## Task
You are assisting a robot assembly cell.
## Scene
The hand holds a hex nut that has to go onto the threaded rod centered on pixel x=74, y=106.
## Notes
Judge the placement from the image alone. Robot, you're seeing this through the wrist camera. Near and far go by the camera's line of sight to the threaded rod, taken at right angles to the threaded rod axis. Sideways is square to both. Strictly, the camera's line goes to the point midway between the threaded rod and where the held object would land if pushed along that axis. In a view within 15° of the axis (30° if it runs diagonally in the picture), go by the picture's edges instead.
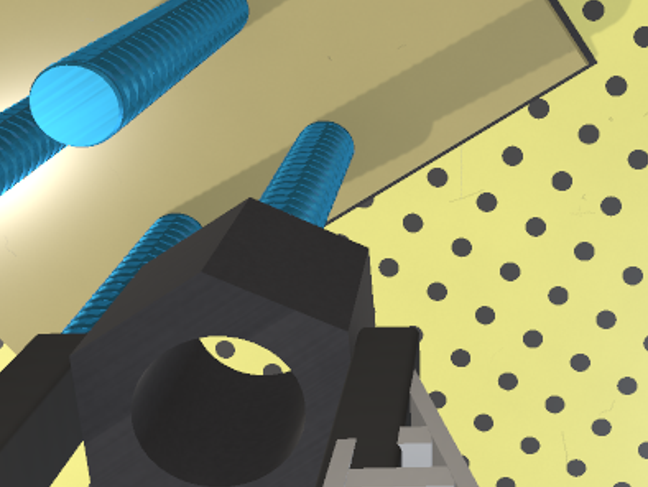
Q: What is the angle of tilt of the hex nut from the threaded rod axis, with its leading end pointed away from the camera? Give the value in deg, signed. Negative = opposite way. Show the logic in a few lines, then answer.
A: Leading end at [264, 313]
10 mm back along its center line: [232, 382]
If it were straight, that would be at [229, 388]
The difference has a component of 6.7 px towards the camera
At about 8.66 px/mm, that's 6.7 / 8.66 = 0.8 mm
Its rear end leans asin(0.8 / 10) = 5° that way, so its leading end points away from the camera
So: 5
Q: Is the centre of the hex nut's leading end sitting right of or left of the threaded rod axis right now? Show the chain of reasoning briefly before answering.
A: Leading end at [264, 313], threaded rod at [74, 106]
Gap along the axis ≈ 34.0 mm
Pushed straight on, it lands at [334, 160]
Its miss has a component of 229.0 px right
Scale that way ≈ 6.03 px/mm
Offset = 229.0 / 6.03 = 38.0 mm
So: Right
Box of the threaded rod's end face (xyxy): [29, 65, 118, 146]
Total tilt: 5 deg
